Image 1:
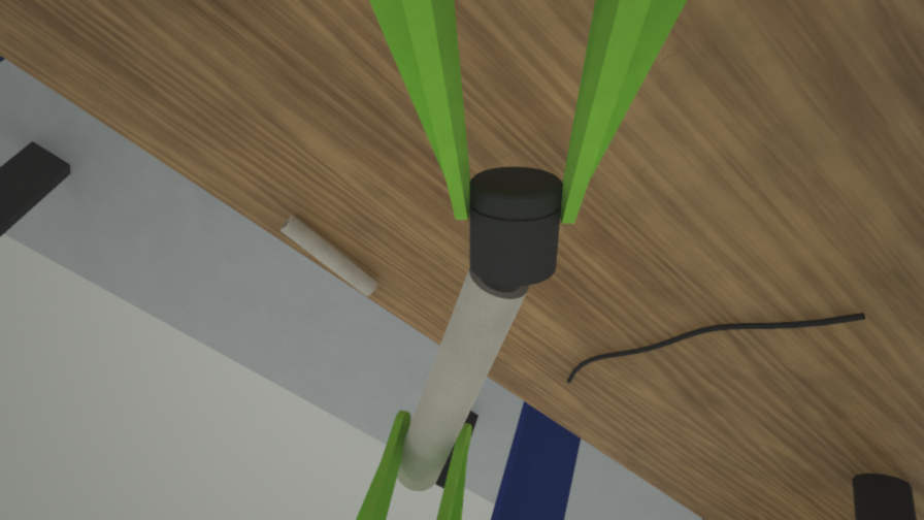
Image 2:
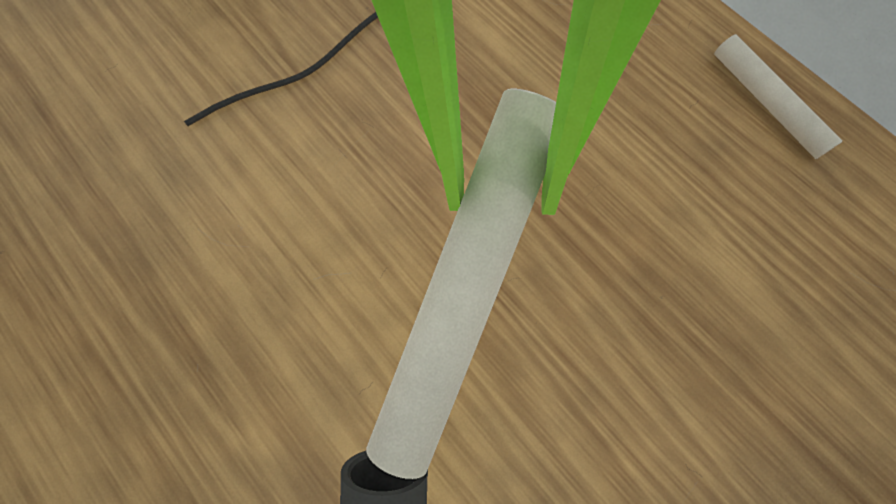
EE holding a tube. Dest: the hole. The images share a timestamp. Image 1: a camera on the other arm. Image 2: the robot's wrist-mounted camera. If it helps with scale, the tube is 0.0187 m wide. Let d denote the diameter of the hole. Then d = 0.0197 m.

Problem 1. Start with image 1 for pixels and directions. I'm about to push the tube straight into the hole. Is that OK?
No. Swing the tube's rear end 18° right and 7° toward the camera, pivoting on its leading end. Move the tube 3.9 mm right. Then push it straight in.

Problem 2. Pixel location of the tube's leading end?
(499, 277)

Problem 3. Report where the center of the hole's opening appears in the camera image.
(512, 264)

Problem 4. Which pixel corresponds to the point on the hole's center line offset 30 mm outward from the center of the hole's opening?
(509, 346)

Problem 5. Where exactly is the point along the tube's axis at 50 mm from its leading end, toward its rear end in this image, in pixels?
(453, 383)

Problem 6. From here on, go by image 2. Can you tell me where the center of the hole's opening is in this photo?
(384, 469)

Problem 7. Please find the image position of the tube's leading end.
(397, 457)

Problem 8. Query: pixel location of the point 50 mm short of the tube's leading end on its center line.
(459, 298)

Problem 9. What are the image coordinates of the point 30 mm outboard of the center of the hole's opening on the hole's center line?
(386, 370)

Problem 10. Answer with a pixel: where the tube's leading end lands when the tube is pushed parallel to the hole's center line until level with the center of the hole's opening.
(396, 472)

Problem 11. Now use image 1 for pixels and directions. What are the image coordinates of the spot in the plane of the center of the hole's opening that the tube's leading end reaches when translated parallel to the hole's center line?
(499, 264)
